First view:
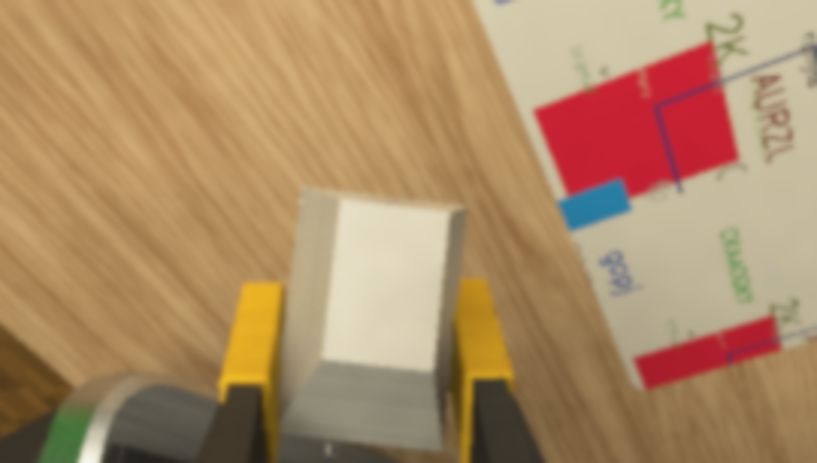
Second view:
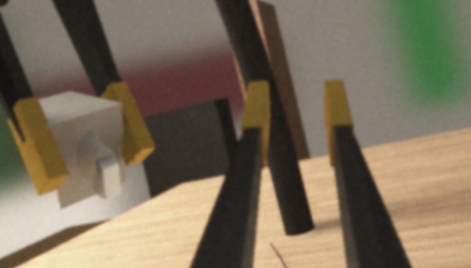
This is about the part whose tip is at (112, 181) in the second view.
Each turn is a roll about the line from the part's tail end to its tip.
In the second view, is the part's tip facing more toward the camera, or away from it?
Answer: toward
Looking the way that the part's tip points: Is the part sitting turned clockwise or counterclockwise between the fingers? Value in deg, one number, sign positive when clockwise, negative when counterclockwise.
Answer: 7
